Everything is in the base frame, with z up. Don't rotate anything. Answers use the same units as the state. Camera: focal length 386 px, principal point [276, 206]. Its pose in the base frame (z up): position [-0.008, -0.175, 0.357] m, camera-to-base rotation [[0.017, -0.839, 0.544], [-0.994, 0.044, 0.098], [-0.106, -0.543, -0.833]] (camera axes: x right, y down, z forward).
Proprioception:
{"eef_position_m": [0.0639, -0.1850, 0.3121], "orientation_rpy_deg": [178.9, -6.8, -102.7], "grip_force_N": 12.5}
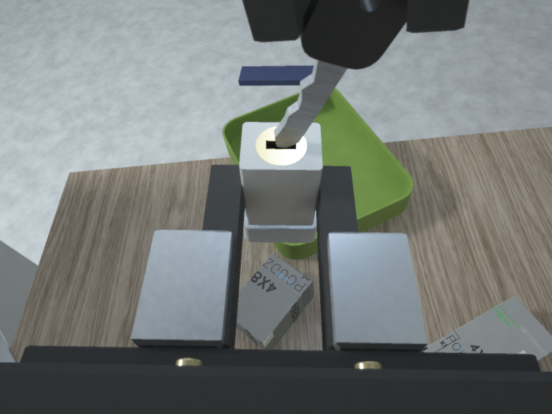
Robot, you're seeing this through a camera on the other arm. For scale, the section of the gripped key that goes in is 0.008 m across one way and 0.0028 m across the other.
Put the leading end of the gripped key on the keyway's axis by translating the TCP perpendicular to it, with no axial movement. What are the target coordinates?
[0.0638, -0.1851, 0.3121]

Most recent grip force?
12.5 N
